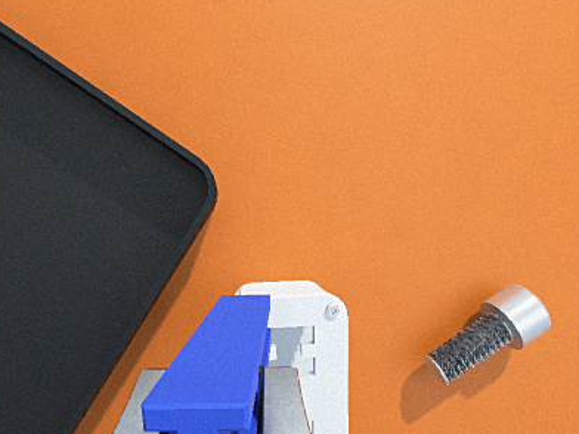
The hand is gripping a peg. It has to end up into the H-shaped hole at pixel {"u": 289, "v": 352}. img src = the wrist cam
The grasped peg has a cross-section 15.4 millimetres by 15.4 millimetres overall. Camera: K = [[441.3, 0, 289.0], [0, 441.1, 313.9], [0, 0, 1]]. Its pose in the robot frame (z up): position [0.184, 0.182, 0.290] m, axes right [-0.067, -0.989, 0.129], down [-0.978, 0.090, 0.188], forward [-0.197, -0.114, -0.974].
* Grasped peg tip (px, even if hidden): (246, 317)
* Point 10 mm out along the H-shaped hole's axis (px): (293, 361)
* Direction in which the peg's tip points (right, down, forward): [0.00, -0.24, 0.97]
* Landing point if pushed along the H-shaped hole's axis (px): (246, 316)

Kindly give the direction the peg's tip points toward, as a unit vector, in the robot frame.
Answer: [0.04, -0.13, -0.99]

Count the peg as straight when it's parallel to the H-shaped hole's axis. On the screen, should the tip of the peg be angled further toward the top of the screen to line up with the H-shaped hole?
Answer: No

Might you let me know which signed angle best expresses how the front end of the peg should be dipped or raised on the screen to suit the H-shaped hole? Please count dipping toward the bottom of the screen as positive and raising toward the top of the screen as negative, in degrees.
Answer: +3°

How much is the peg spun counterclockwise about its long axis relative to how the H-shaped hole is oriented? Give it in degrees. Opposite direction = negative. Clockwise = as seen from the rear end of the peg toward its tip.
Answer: -1

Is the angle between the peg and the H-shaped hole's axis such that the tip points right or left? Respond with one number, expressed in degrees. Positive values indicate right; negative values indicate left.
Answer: 7

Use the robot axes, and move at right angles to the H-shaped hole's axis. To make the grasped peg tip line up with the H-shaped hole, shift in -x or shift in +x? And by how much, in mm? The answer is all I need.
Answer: -x, 13.7 mm

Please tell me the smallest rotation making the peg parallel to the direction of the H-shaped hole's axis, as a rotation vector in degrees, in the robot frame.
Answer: [7, 3, 0]

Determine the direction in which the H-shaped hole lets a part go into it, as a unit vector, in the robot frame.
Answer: [0.00, 0.00, -1.00]

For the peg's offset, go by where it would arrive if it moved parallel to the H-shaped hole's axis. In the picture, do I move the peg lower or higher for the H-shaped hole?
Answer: Move it lower in the picture.
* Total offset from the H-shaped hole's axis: 19.1 mm
